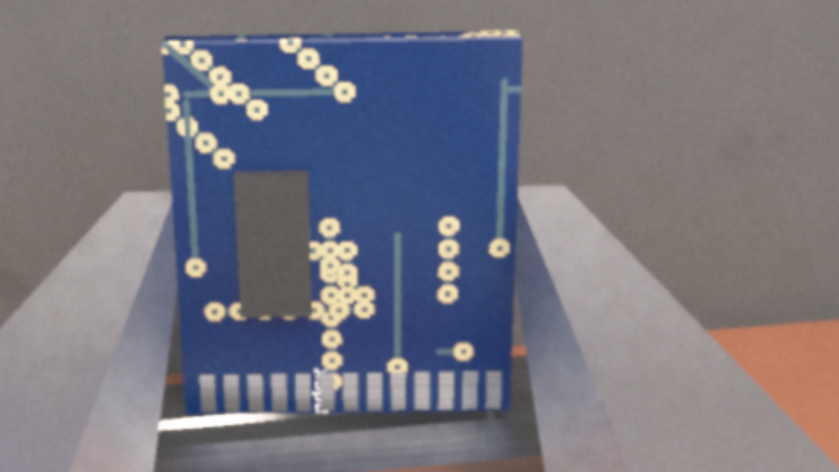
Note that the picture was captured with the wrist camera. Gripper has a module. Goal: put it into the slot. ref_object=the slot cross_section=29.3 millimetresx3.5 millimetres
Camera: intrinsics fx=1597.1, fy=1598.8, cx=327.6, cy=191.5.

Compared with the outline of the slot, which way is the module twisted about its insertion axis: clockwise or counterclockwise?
It's twisted clockwise.
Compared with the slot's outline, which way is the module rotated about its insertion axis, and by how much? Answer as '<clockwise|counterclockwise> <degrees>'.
clockwise 9
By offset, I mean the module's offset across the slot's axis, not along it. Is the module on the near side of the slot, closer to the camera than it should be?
No
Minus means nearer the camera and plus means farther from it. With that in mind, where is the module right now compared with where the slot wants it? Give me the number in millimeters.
+1.4 mm
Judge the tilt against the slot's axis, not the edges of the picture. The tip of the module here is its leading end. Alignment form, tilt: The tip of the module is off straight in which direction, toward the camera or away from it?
The tip is off straight by 3° away from the camera.
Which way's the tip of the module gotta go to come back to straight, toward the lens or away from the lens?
Toward
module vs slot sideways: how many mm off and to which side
2.1 mm, right
